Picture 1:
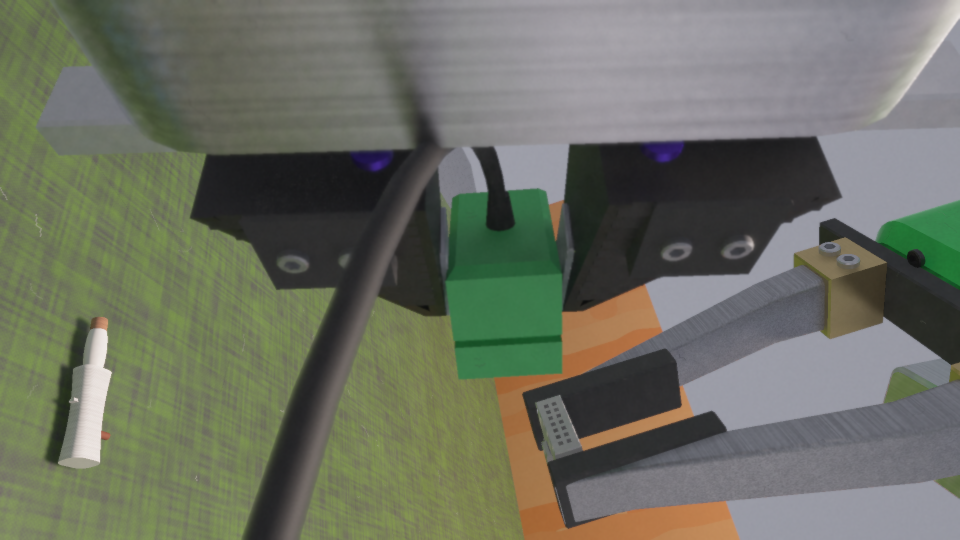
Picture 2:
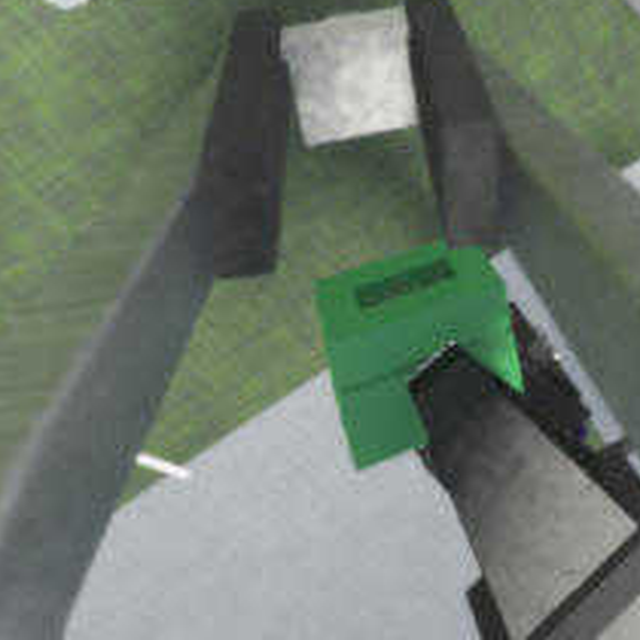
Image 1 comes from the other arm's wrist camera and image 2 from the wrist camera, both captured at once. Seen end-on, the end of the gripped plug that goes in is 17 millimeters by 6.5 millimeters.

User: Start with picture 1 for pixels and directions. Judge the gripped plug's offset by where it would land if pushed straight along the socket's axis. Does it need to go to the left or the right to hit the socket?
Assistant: left
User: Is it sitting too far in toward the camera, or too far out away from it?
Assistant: Too far out away from it
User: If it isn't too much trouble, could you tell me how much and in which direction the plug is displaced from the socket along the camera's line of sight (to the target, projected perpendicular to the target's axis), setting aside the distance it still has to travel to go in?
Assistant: 4.2 mm away from the camera
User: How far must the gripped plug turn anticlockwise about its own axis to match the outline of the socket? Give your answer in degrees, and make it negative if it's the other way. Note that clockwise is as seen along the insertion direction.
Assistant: 11
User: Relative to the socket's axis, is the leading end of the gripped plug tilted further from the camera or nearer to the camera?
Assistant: nearer
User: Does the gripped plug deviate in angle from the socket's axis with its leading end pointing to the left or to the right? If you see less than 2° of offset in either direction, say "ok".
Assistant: left
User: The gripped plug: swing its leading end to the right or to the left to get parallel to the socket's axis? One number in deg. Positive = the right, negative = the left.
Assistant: 8
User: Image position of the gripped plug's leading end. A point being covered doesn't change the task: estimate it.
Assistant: [557, 422]
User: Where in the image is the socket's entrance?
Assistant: [507, 325]
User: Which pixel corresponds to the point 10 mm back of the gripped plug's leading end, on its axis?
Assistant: [563, 449]
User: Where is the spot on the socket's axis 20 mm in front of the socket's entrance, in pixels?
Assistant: [512, 396]
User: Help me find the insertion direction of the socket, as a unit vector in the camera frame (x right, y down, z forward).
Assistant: [-0.08, -0.83, -0.56]
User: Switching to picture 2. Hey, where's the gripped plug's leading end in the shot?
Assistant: [362, 124]
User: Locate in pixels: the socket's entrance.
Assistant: [405, 282]
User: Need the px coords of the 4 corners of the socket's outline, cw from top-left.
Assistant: [352, 288], [446, 256], [458, 275], [360, 310]
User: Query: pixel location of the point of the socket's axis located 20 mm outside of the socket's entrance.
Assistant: [385, 173]
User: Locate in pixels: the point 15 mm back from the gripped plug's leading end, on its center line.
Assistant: [345, 36]
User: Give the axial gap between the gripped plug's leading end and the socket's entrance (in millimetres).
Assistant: 33.4 mm
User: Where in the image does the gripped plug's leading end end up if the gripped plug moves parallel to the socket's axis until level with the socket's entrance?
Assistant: [398, 322]
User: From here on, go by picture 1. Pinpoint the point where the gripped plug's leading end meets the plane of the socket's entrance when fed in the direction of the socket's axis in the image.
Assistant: [555, 311]
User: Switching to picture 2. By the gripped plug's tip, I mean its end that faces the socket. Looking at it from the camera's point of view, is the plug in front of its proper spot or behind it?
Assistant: front
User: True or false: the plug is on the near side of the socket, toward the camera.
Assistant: True
